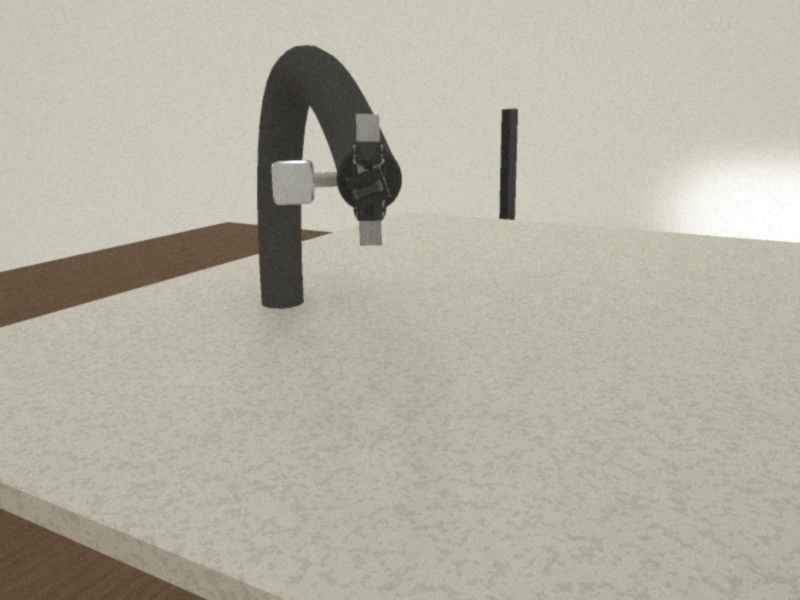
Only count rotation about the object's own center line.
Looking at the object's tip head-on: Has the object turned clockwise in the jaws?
No

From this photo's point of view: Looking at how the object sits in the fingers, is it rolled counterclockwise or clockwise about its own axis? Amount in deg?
Counterclockwise, 19°
